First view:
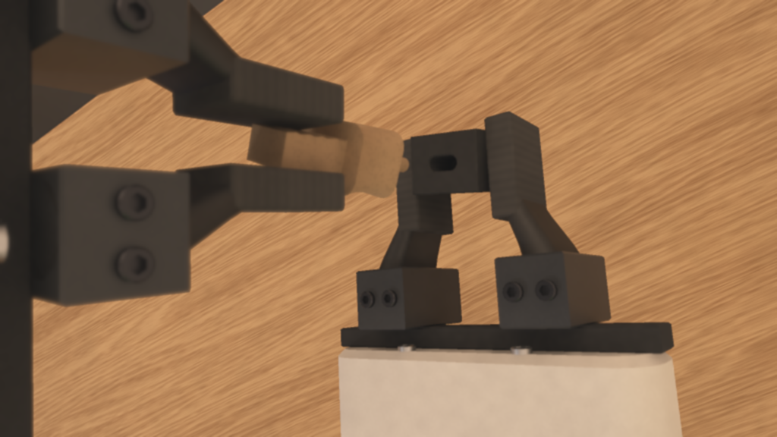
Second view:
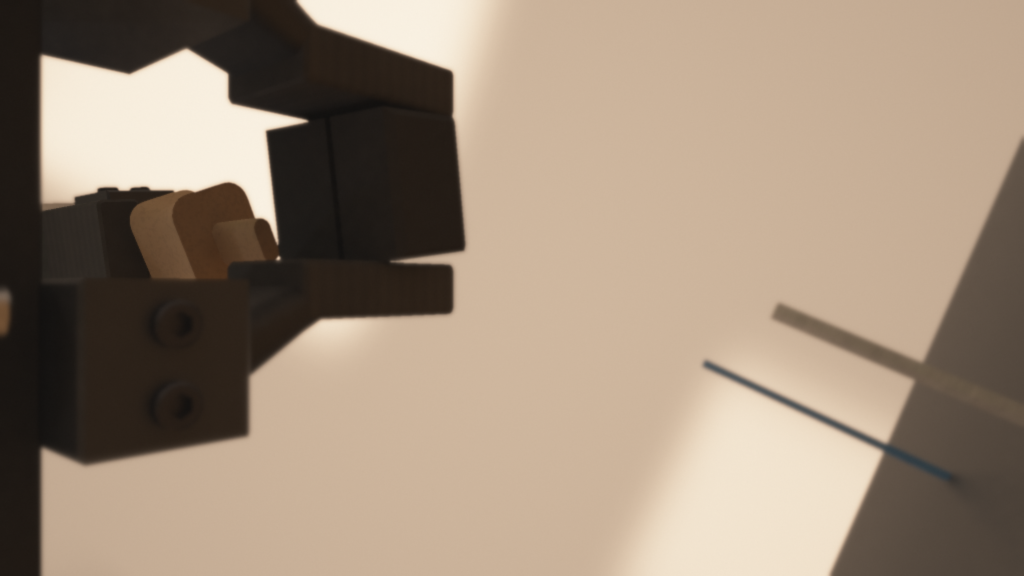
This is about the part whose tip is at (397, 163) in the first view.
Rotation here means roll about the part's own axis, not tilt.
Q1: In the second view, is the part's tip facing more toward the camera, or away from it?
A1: Toward

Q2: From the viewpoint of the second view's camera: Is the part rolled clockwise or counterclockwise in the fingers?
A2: Counterclockwise

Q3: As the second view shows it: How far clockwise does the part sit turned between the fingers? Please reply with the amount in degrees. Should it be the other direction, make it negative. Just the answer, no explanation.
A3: -16
